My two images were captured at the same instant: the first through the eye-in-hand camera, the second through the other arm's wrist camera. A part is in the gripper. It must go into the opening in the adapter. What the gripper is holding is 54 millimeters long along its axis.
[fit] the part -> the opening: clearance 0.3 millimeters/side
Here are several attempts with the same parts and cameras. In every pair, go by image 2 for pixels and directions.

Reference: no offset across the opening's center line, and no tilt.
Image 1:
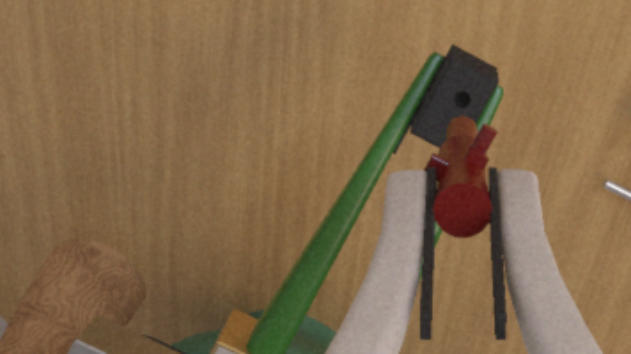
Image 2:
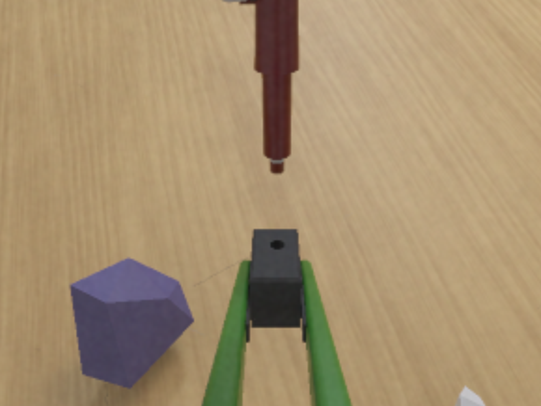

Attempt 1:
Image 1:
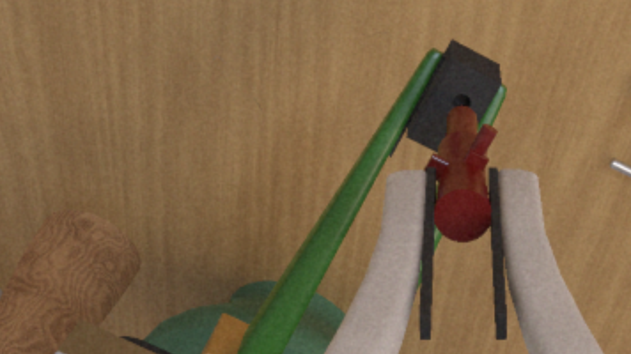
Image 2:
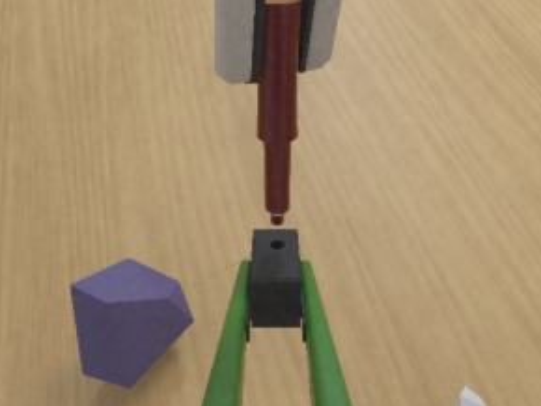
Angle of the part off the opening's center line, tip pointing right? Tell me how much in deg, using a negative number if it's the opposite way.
0

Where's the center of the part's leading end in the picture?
(277, 221)

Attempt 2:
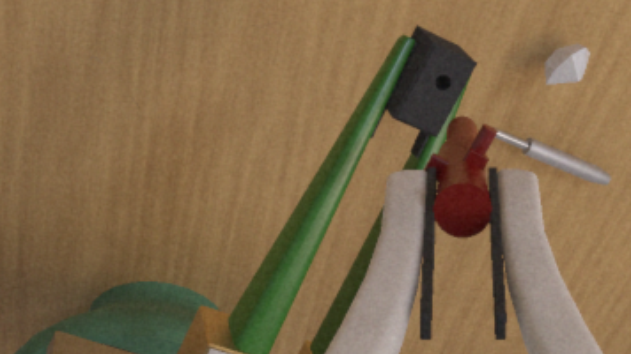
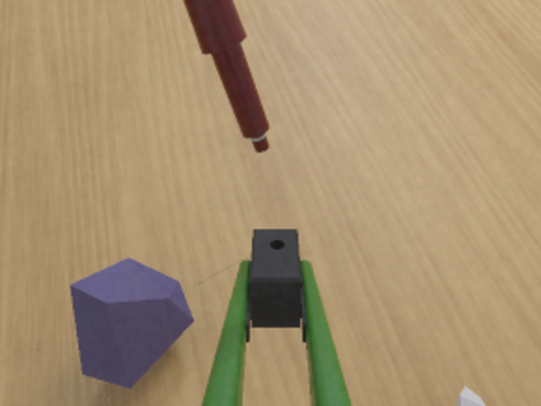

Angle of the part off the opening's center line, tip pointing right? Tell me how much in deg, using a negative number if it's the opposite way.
17

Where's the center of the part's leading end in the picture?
(262, 148)

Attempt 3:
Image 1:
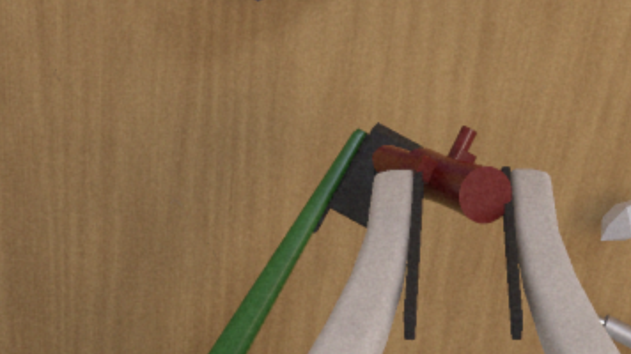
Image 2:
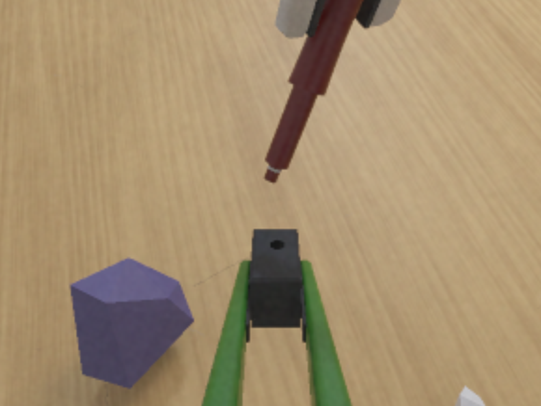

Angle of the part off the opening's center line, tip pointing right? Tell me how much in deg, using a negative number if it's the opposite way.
-21

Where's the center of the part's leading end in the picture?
(270, 180)
